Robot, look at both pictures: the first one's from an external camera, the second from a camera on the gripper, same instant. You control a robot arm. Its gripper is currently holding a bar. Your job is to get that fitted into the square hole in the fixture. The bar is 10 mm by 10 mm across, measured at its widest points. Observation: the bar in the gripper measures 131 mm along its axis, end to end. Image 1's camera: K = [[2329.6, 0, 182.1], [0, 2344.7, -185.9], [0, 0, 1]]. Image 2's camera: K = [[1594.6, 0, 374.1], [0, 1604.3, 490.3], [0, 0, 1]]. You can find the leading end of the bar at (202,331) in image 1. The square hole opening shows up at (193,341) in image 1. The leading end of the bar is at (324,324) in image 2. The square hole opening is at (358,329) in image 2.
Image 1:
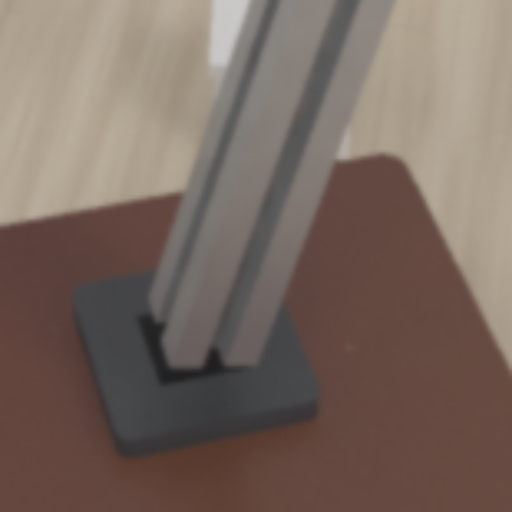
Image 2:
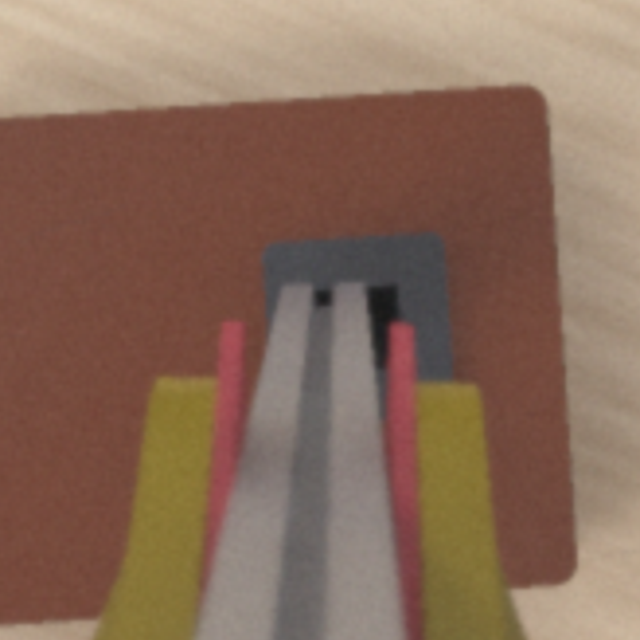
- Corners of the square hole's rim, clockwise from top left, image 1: (135,315), (225,297), (252,367), (160,386)
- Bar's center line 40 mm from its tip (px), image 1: (302,51)
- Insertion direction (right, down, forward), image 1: [-0.02, 0.81, 0.58]
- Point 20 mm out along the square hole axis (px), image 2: (362,316)
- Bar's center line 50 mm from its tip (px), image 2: (320,412)
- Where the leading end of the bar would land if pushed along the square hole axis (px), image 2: (325,328)
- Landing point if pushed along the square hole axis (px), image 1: (200,370)
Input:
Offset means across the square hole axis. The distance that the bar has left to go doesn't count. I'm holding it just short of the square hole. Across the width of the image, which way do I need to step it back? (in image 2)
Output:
To the right.
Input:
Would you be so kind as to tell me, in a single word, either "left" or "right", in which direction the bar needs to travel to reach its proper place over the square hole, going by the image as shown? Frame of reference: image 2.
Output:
right
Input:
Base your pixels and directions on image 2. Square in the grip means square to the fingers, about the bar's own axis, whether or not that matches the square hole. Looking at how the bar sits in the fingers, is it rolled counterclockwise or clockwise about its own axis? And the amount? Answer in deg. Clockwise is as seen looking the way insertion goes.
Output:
Counterclockwise, 3°
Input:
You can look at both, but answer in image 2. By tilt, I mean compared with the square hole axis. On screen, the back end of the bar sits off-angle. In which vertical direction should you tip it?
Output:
Up
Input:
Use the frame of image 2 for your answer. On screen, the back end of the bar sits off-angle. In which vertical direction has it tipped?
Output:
Down
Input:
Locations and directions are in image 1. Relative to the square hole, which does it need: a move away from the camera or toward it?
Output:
away
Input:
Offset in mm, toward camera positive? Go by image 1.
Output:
4.2 mm
